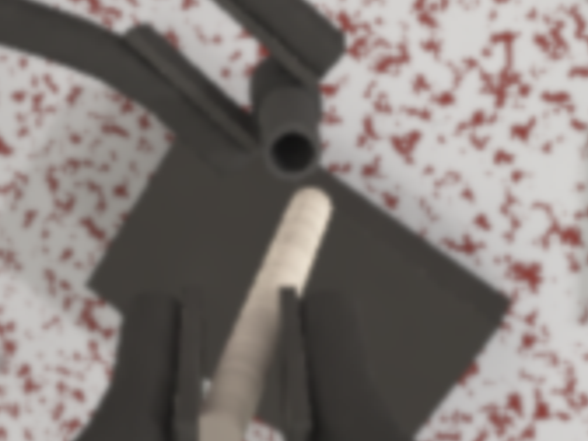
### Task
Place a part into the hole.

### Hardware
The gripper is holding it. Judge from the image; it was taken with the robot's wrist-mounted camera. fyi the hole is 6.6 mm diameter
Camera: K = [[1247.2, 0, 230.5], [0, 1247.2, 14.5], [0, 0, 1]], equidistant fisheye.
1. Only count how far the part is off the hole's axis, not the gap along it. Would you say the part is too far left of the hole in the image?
No
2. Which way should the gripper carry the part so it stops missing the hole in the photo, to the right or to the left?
It should carry it to the left.
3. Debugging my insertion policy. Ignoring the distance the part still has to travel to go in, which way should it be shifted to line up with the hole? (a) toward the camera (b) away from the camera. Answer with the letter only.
a
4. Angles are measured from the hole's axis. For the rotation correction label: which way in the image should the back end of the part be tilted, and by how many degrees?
Right, 12.7°
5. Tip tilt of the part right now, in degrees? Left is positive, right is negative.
-12.7°
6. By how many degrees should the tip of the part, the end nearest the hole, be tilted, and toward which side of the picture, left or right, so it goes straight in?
12.7° to the left
